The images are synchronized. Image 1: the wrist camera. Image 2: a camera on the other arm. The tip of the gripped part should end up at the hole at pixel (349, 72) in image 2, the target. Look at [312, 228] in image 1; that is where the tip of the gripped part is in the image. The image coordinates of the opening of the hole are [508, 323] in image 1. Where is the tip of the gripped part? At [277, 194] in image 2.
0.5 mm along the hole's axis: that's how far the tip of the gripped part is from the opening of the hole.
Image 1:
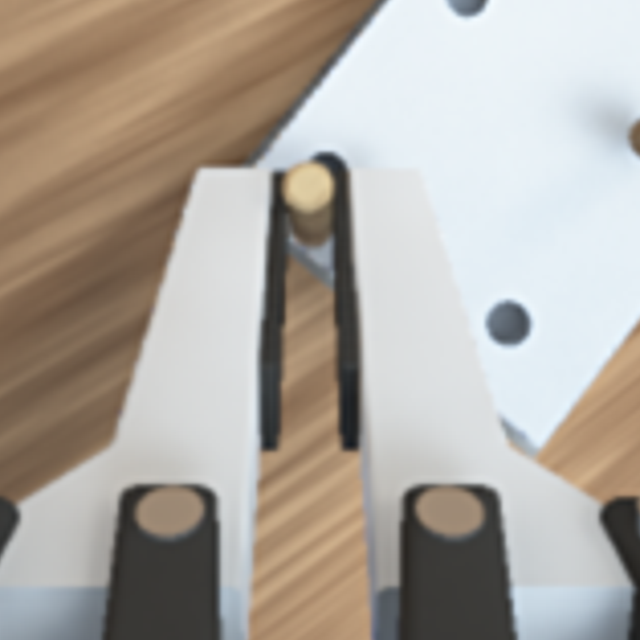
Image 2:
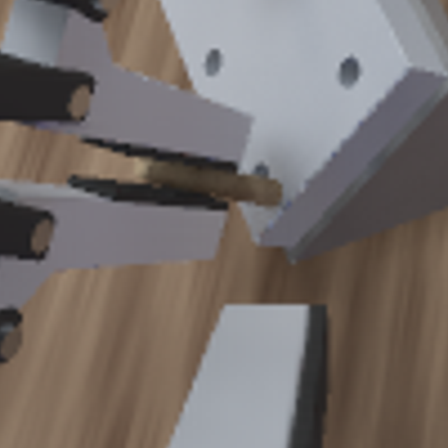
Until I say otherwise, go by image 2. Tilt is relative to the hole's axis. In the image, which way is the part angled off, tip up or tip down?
Tip down

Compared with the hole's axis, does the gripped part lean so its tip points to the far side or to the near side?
near side

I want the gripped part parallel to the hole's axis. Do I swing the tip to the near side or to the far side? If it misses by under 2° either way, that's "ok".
far side

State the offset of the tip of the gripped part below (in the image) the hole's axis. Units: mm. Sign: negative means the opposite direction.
24.1

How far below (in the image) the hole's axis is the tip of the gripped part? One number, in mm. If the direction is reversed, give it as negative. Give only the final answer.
24.1

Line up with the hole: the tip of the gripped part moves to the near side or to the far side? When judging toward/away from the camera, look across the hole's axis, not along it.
near side

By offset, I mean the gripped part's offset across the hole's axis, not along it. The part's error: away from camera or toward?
Away from the camera.

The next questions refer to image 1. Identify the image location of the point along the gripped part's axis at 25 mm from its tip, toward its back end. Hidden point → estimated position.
[308, 189]

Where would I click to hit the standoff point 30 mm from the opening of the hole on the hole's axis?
[538, 356]

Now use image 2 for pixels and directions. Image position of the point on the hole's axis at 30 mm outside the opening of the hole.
[210, 42]

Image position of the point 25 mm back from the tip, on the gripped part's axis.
[153, 167]

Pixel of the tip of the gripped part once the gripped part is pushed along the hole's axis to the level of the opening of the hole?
[279, 195]

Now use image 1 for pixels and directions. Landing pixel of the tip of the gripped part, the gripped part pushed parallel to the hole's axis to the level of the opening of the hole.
[312, 228]
